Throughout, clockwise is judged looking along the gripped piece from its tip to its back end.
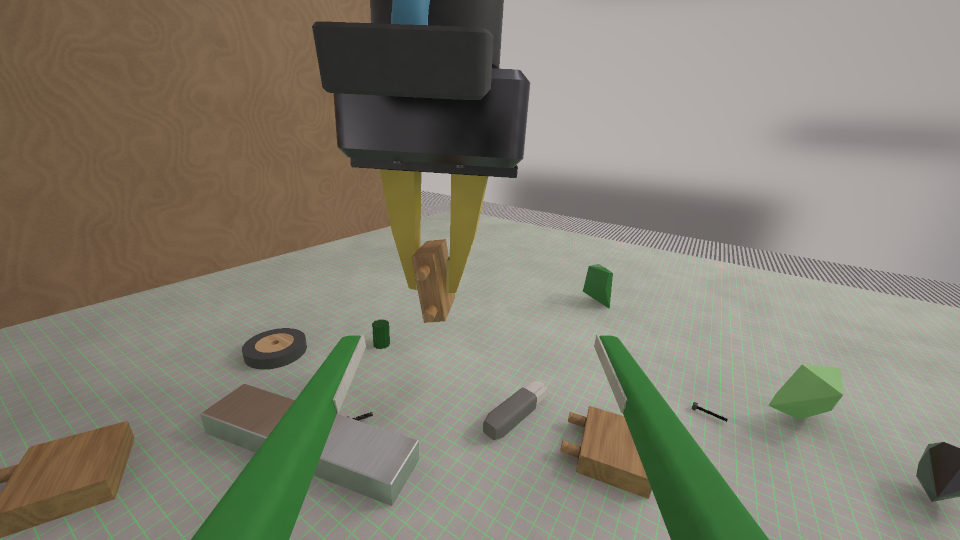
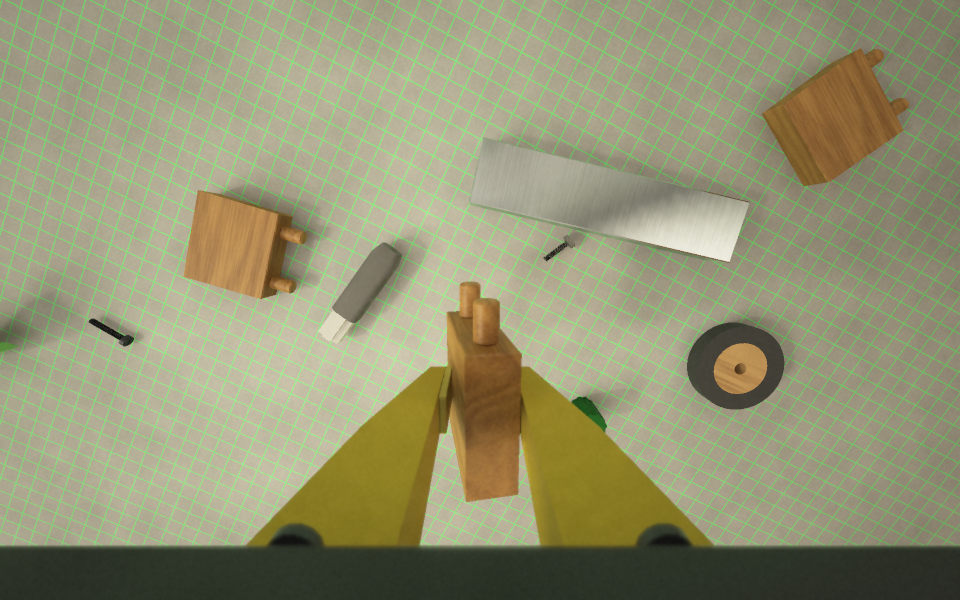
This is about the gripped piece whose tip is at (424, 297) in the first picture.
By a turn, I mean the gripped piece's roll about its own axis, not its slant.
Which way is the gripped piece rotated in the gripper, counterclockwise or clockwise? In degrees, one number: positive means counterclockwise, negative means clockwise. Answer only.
11
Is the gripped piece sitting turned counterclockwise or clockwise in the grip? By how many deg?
11 degrees counterclockwise
